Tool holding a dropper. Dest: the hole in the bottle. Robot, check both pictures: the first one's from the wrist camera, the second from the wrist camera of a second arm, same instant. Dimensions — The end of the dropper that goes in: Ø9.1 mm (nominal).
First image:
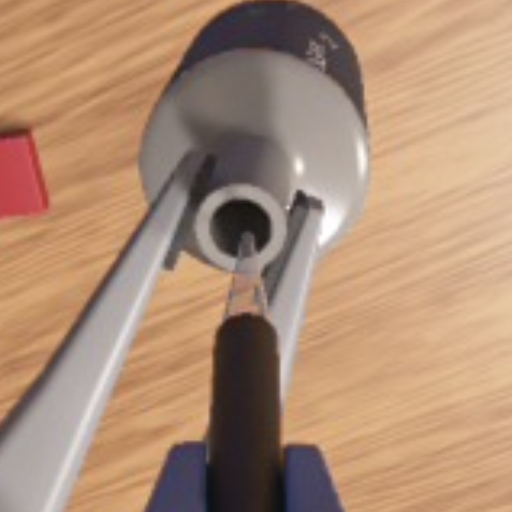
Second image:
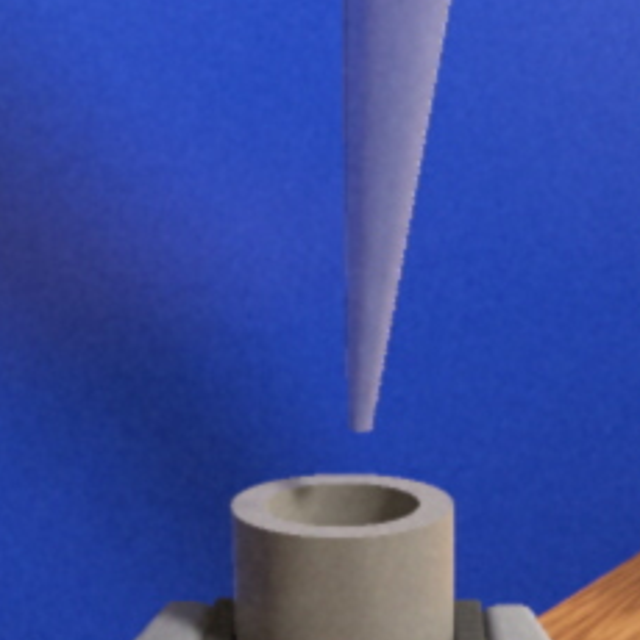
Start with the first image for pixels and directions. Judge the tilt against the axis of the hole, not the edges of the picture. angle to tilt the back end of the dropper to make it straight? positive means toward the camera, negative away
+5.8°
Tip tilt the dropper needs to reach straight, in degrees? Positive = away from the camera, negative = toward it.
+5.8°
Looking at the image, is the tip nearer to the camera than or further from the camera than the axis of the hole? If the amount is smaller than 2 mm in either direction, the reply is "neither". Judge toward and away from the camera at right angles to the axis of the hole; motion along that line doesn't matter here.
neither
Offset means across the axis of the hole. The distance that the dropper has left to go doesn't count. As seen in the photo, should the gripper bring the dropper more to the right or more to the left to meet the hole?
It should bring it more to the left.
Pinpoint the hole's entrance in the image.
(240, 228)
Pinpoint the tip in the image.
(247, 236)
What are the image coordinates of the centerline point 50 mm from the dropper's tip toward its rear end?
(245, 371)
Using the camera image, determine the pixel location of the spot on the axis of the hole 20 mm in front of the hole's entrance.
(233, 262)
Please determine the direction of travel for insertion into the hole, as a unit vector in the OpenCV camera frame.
[0.06, -0.27, 0.96]
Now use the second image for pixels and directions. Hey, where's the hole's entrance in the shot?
(342, 503)
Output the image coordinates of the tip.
(359, 427)
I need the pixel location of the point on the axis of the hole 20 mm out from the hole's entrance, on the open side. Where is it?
(338, 256)
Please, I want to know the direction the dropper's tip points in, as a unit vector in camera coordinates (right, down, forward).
[-0.09, 1.00, 0.01]
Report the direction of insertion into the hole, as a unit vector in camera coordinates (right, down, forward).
[0.01, 1.00, -0.07]
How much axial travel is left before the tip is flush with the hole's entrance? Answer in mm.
6.1 mm
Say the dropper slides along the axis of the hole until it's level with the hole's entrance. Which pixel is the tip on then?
(360, 500)
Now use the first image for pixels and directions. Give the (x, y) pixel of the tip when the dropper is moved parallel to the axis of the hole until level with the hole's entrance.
(249, 226)
